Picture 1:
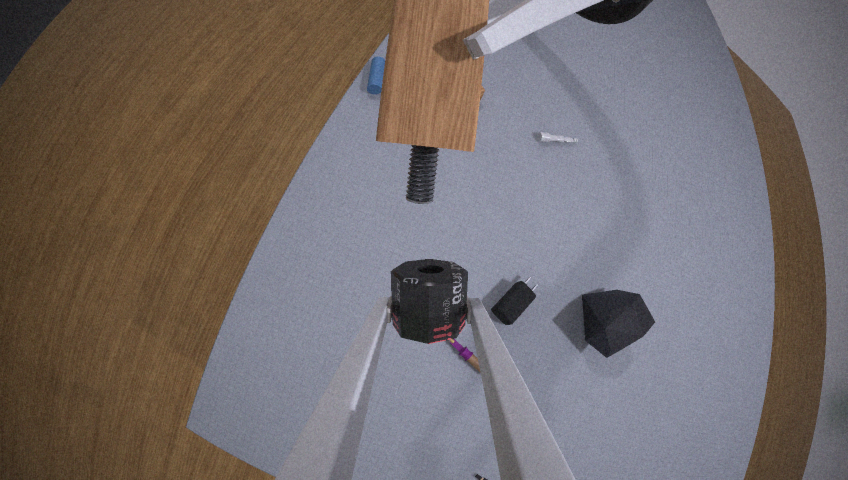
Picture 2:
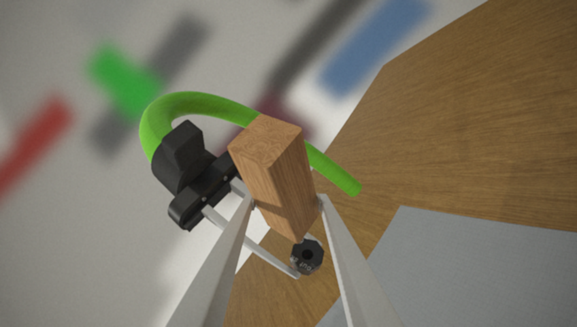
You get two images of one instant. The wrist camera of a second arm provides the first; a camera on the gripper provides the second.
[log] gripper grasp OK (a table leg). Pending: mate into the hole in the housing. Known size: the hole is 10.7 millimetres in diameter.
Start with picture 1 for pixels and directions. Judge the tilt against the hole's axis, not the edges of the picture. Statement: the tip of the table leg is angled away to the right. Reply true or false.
false

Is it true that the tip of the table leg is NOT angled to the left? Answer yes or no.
no

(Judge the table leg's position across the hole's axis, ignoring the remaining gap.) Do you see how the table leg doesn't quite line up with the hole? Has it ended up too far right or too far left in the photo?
It's ended up too far left.

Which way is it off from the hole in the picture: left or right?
Left

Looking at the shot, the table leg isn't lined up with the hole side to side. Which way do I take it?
Right

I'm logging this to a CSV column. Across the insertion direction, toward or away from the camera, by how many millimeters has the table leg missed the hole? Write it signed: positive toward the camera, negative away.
15.9

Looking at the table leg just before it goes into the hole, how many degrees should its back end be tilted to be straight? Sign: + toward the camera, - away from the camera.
-8.7°
